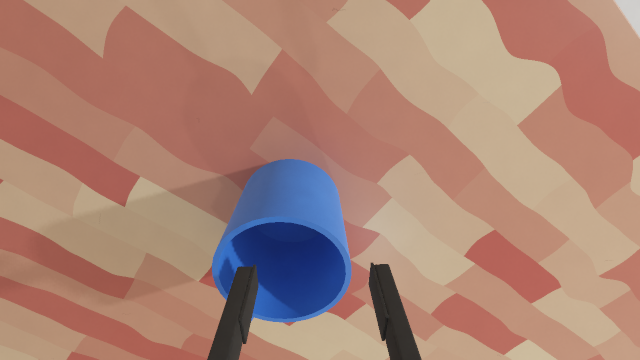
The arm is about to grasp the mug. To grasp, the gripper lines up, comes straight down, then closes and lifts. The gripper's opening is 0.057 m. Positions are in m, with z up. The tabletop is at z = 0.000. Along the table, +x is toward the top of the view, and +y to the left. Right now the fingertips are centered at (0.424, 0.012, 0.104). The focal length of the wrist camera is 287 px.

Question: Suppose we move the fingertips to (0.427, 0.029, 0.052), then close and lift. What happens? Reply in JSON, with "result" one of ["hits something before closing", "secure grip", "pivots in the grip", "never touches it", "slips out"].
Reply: {"result": "hits something before closing"}

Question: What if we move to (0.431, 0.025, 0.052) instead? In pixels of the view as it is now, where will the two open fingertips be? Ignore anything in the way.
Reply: (250, 210) and (337, 209)

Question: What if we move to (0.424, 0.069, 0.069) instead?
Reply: (172, 235) and (266, 234)

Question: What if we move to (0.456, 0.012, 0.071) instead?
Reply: (262, 190) and (363, 189)

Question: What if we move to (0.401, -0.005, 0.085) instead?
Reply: (294, 281) and (388, 279)
